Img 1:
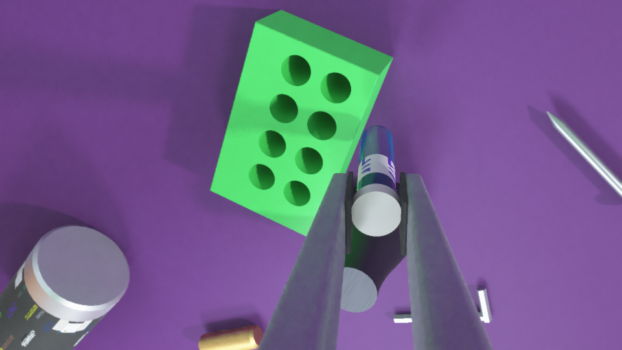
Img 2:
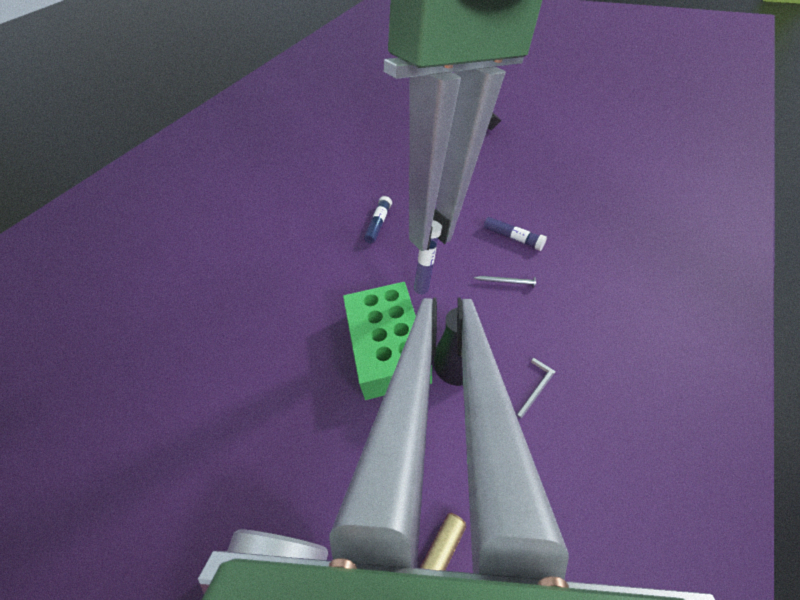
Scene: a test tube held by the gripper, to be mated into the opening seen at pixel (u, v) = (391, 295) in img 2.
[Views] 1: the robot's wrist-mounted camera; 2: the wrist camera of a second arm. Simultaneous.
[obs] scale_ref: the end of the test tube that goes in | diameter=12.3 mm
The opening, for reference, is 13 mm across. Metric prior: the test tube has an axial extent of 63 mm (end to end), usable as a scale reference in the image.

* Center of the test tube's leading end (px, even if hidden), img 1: (376, 139)
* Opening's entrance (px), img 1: (335, 88)
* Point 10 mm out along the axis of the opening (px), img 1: (328, 95)
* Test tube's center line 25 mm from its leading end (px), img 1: (376, 164)
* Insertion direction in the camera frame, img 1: [0.31, -0.41, 0.86]
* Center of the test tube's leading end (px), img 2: (421, 289)
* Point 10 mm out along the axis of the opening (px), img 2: (390, 288)
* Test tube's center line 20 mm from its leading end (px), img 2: (424, 271)
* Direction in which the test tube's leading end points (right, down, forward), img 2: [-0.08, 0.71, 0.70]
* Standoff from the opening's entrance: 10 mm
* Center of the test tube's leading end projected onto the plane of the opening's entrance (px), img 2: (421, 297)
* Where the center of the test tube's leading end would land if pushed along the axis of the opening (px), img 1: (381, 130)

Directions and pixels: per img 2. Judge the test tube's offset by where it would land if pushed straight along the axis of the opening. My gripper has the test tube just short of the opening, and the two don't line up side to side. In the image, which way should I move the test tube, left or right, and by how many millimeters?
Left, 25 mm

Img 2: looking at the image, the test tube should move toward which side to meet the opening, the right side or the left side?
the left side

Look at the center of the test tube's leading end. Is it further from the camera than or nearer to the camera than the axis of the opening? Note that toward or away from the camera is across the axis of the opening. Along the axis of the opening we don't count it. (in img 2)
Nearer

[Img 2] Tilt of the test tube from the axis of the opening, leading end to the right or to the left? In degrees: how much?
Left, 9.8°

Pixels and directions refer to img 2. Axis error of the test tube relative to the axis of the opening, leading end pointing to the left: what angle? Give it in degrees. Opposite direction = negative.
9.8

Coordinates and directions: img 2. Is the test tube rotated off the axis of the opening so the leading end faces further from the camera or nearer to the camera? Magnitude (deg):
Nearer, 7.0°

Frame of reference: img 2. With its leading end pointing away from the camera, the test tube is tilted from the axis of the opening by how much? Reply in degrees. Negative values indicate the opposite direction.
-7.0
